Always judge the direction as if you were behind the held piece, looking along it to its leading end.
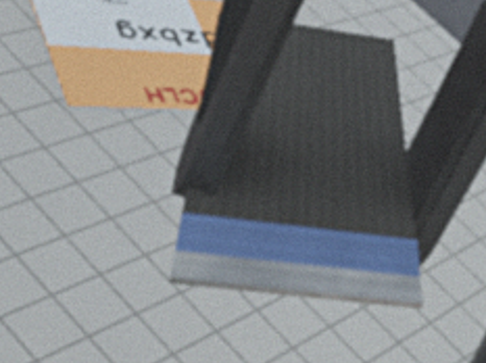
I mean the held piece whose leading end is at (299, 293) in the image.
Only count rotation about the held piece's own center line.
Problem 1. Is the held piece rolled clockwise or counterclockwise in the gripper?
Clockwise
